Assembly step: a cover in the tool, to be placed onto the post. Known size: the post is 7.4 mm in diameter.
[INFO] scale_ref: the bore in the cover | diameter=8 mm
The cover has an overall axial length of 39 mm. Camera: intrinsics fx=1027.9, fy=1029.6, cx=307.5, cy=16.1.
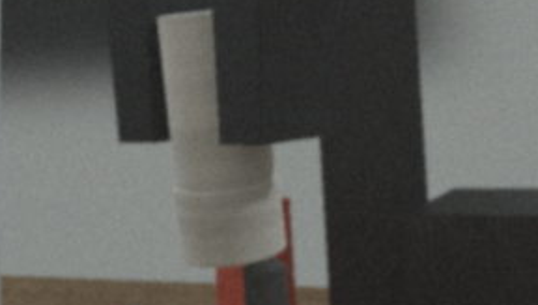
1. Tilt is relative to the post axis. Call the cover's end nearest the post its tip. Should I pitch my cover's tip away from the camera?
No.

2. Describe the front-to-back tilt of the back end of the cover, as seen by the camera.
Leaning toward the camera

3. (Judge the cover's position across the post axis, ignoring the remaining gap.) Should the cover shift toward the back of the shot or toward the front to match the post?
Toward the back

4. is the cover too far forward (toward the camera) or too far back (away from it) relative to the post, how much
too far forward, 3.2 mm

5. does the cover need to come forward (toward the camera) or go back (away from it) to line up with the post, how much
back, 3.2 mm

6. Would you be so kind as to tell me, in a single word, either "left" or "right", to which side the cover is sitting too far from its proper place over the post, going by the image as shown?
left

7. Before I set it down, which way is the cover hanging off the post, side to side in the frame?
Left

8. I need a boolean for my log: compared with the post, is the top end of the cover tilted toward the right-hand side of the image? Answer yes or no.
no

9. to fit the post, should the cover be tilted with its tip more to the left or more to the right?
left

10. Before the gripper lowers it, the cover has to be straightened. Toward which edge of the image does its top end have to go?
Right
